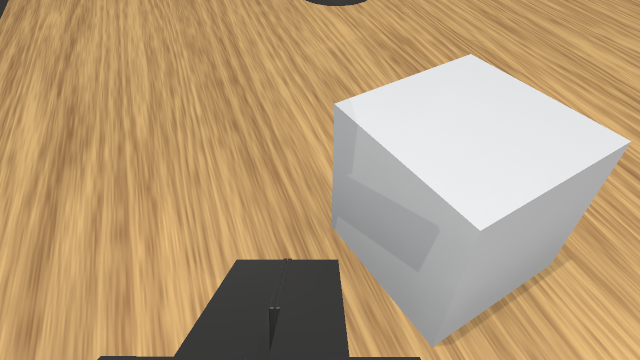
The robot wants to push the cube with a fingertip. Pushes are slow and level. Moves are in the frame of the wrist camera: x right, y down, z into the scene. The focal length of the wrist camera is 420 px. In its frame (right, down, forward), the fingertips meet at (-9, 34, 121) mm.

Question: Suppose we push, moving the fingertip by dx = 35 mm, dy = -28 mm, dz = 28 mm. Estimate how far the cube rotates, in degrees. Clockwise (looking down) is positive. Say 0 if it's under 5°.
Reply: 25

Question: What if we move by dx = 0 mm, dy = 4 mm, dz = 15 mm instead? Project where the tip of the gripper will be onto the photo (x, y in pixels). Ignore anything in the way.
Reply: (291, 298)

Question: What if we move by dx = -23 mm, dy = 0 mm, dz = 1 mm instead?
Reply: (211, 296)
